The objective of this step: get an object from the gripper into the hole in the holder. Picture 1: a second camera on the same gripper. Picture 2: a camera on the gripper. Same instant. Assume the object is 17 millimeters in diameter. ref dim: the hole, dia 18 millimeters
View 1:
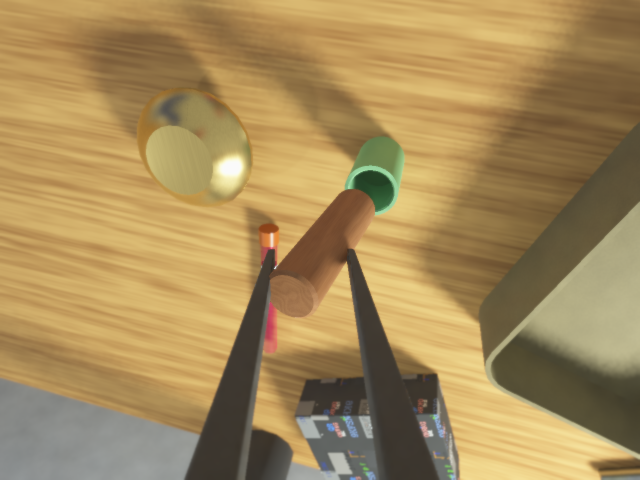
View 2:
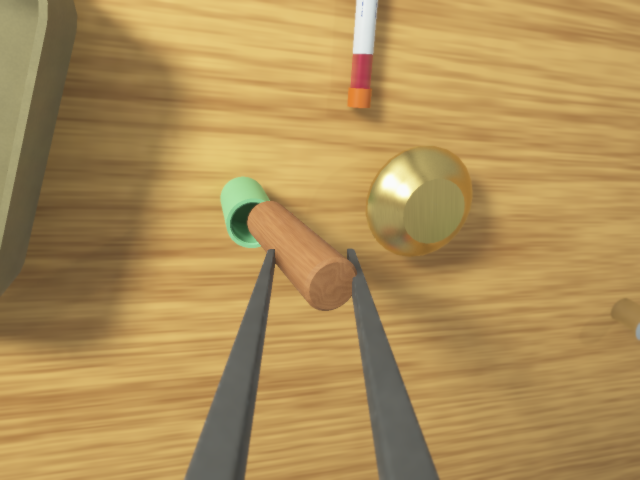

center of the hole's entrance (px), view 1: (370, 191)
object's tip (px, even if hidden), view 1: (355, 207)
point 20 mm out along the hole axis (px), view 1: (363, 213)
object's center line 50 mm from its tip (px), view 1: (305, 275)
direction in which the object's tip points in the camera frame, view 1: [0.37, -0.48, 0.80]
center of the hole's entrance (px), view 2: (253, 223)
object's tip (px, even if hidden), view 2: (267, 220)
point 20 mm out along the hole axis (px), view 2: (259, 241)
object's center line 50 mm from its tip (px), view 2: (317, 270)
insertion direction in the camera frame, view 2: [-0.27, -0.36, 0.89]
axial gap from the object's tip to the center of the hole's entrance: 8.4 mm
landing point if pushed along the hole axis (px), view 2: (264, 214)
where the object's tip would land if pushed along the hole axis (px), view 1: (358, 198)
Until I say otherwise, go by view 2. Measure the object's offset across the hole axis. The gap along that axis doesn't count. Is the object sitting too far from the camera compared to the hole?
No
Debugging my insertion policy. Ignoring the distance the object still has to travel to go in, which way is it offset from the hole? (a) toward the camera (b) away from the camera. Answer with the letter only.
a
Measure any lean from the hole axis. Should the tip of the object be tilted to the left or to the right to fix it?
The tip should be tilted to the right.
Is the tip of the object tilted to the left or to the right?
The tip is tilted to the left.
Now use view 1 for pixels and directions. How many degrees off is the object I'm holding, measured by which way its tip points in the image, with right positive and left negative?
8.3°
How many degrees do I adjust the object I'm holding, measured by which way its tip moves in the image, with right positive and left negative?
-8.3°
